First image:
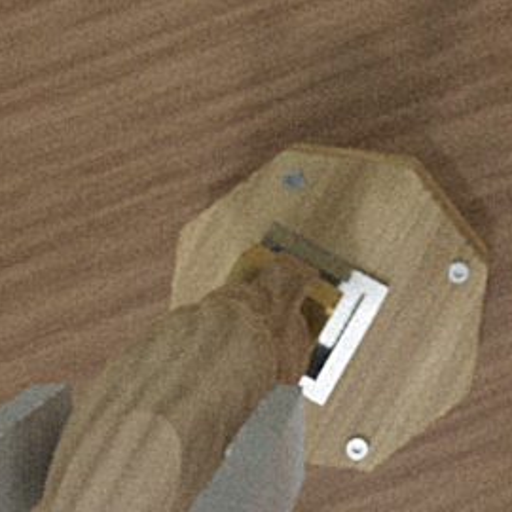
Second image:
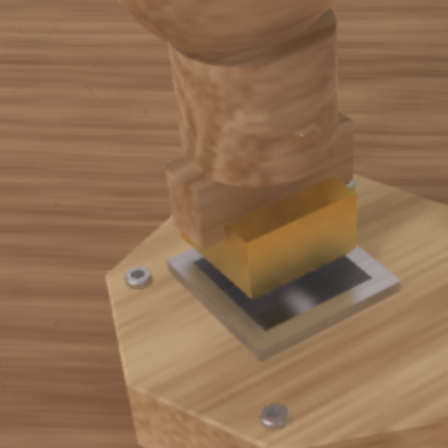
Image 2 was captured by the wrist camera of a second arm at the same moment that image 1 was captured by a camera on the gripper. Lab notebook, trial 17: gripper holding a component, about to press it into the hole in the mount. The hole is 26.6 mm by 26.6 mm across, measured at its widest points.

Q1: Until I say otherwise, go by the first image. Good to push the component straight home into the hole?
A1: Not yet. Shift the component 4.0 mm right and 2.2 mm down in the image. Then slide it straight in.

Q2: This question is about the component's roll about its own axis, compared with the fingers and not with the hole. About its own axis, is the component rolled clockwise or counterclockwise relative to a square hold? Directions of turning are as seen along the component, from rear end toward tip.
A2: clockwise
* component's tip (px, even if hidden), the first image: [277, 310]
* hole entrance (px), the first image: [296, 314]
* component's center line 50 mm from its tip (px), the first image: [194, 404]
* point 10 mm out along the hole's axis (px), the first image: [286, 329]
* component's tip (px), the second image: [268, 246]
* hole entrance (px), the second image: [281, 270]
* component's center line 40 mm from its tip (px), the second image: [254, 57]
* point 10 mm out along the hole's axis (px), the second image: [280, 229]
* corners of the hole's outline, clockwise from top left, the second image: [192, 262], [296, 214], [372, 278], [265, 331]
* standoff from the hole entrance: 3.1 mm
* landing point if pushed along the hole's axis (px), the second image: [268, 258]
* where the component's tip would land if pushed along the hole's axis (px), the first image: [280, 305]
